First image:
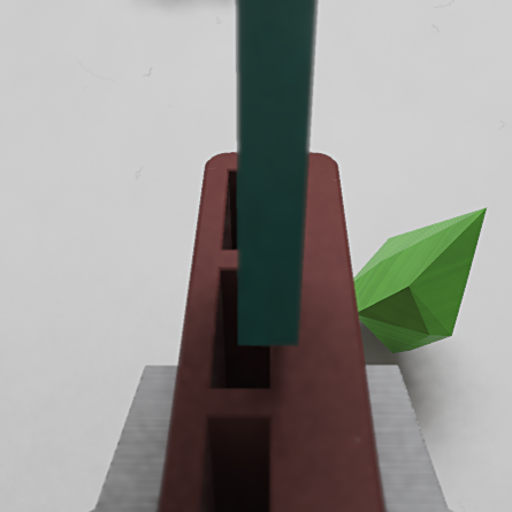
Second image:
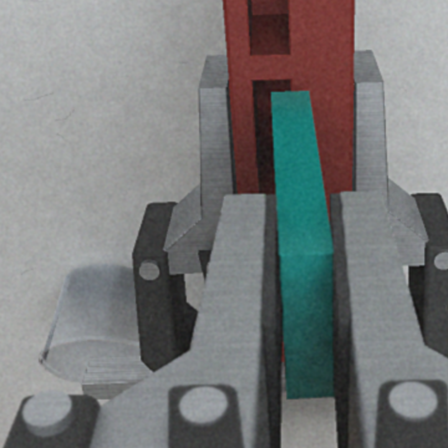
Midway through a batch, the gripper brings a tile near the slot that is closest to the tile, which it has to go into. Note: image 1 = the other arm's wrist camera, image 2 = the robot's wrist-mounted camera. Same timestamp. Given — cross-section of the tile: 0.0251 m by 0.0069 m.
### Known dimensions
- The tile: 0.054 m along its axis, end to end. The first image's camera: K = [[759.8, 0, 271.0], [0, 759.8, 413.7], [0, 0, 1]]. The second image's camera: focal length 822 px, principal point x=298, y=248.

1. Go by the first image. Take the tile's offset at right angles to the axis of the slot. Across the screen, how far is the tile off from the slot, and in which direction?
3.4 mm to the right
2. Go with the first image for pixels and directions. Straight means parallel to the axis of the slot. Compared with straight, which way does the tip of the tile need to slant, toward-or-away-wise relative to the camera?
Away from the camera
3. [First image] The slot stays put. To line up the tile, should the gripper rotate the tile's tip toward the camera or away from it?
Rotate the tip 2.6° away from the camera.
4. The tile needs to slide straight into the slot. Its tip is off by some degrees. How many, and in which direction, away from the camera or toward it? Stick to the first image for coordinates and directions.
2.6 degrees, toward the camera.
